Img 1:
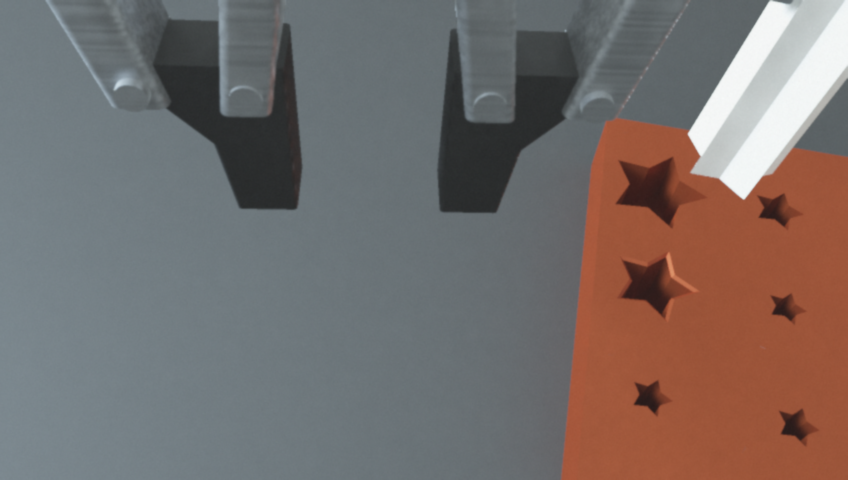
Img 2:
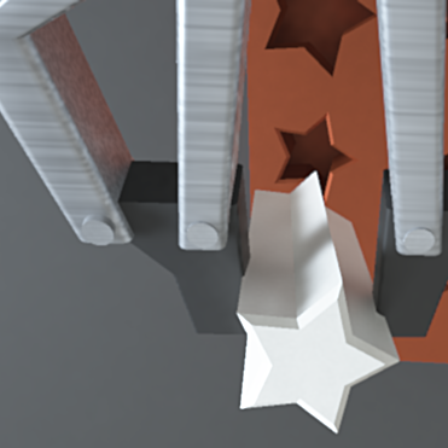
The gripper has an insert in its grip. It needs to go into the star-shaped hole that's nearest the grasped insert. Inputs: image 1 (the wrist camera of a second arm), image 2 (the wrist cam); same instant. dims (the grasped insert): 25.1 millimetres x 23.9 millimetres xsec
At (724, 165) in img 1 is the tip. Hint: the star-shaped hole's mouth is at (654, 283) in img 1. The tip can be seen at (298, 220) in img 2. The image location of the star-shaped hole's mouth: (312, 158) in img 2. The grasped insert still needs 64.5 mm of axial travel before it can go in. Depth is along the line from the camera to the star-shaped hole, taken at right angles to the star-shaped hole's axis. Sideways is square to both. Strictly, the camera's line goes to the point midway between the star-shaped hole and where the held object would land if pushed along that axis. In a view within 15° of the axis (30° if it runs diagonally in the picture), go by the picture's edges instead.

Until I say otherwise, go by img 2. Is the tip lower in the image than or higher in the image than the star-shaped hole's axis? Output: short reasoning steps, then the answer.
Tip at (298, 220), star-shaped hole at (312, 158)
Gap along the axis ≈ 64.5 mm
Pushed straight in, it lands at (316, 162)
Its miss has a component of 3.7 px down in the image
Scale that way ≈ 3.04 px/mm
Offset = 3.7 / 3.04 = 1.2 mm
Answer: lower
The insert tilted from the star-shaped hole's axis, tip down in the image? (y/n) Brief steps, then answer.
Tip at (298, 220)
50 mm back along its center line: (305, 288)
If it were straight, that would be at (275, 300)
The difference has a component of 11.2 px up in the image
At about 4.87 px/mm, that's 11.2 / 4.87 = 2.3 mm
Its back end leans asin(2.3 / 50) = 3° that way, so its tip points down in the image
Answer: yes
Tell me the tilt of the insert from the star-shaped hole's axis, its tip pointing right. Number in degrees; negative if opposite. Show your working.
Tip at (298, 220)
50 mm back along its center line: (305, 288)
If it were straight, that would be at (275, 300)
The difference has a component of 30.4 px right
At about 5.26 px/mm, that's 30.4 / 5.26 = 5.8 mm
Its back end leans asin(5.8 / 50) = 7° that way, so its tip points left
Answer: -7
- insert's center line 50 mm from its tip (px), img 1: (827, 18)
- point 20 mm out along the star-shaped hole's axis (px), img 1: (671, 250)
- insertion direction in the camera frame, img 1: [-0.04, 0.58, 0.82]
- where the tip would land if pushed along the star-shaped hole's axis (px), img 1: (658, 286)
